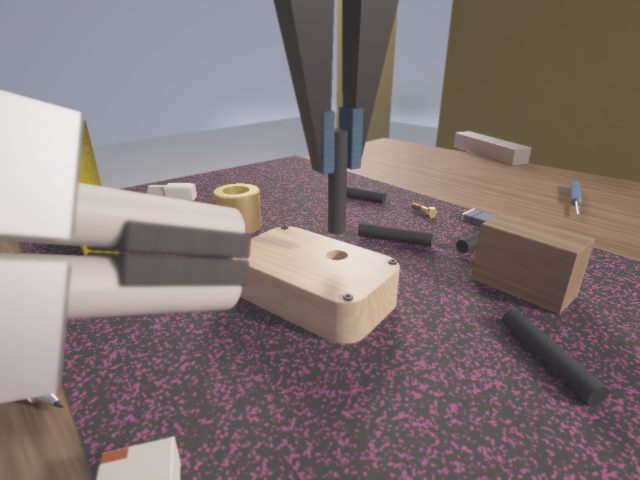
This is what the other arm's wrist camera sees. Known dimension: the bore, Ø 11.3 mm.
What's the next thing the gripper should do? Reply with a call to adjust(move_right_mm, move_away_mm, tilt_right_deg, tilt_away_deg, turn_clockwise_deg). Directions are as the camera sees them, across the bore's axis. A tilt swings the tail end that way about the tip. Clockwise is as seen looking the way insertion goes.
adjust(0.3, 0.2, 0, 0, 0)
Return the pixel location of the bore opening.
(336, 255)
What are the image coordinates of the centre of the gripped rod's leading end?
(336, 230)
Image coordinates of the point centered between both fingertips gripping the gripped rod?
(336, 168)
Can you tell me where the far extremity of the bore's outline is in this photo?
(337, 250)
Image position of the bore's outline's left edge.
(325, 254)
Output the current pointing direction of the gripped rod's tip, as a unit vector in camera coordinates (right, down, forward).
[0.01, 0.90, 0.43]
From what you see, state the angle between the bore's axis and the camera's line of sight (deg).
63°
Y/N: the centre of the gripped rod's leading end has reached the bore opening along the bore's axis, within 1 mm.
No
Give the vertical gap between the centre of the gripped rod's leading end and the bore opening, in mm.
13.6 mm
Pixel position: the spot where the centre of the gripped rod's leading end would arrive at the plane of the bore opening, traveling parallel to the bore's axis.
(336, 255)
